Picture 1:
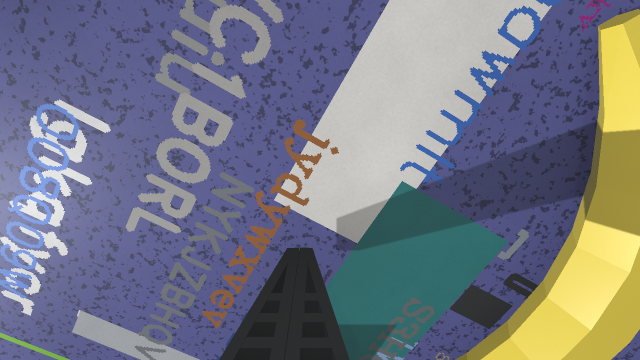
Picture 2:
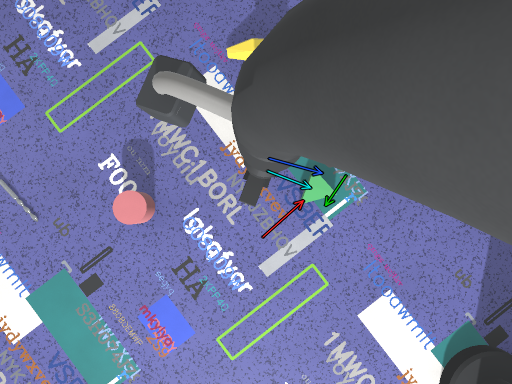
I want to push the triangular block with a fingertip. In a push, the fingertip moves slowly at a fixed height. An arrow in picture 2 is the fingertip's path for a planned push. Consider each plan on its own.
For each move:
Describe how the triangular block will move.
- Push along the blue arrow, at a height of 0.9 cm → It slides, and turns clockwise by about 40° (seen from above).
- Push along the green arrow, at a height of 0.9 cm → It slides, and turns clockwise by about 55° (seen from above).
